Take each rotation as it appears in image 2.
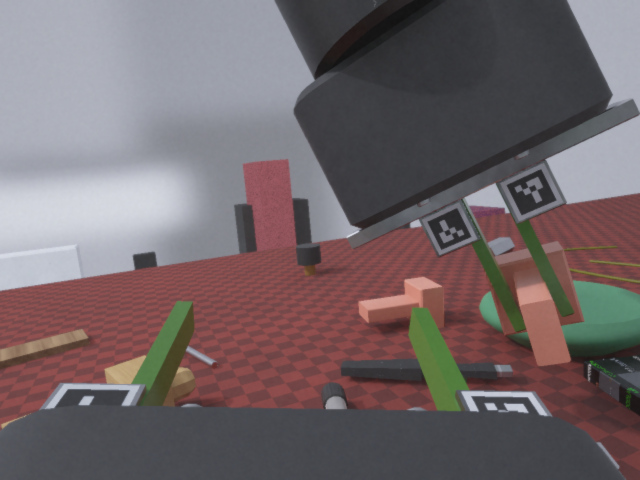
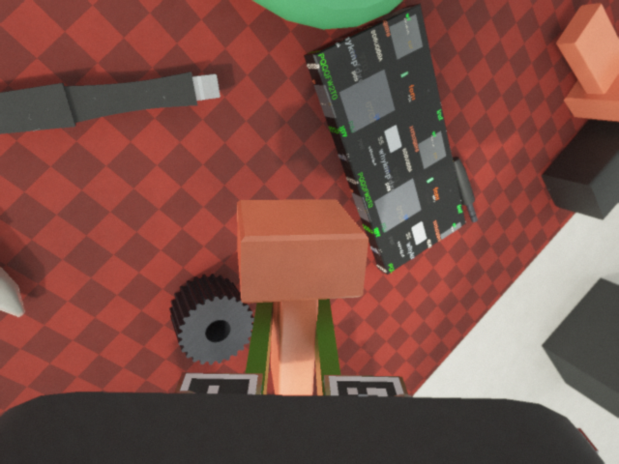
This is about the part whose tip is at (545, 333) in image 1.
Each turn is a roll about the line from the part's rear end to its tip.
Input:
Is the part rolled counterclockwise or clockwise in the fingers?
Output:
Counterclockwise

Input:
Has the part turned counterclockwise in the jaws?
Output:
Yes
